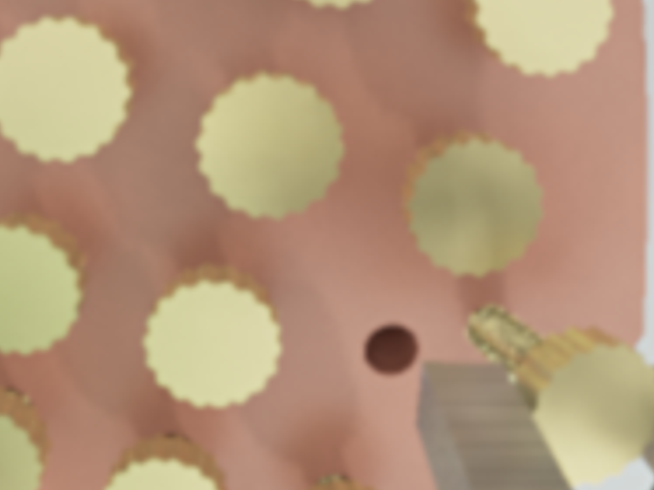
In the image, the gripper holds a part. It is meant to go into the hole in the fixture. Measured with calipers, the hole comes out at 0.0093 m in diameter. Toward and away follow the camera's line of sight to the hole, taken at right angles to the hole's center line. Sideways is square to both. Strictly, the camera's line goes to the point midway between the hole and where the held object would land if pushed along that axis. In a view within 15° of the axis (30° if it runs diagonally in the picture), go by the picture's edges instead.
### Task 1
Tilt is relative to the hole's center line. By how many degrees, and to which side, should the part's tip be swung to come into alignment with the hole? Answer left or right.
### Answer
9 degrees, right
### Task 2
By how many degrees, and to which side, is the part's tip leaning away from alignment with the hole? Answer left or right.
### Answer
9 degrees, left
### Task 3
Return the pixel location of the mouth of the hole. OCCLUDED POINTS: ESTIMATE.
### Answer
[391, 350]
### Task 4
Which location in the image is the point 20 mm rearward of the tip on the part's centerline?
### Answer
[538, 367]
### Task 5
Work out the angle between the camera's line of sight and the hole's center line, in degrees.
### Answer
25
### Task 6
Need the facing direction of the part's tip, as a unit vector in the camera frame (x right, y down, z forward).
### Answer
[-0.11, -0.25, 0.96]
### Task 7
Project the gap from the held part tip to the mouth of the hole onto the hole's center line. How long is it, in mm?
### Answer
0.7 mm
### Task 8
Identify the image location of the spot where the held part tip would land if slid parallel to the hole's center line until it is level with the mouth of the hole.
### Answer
[487, 325]
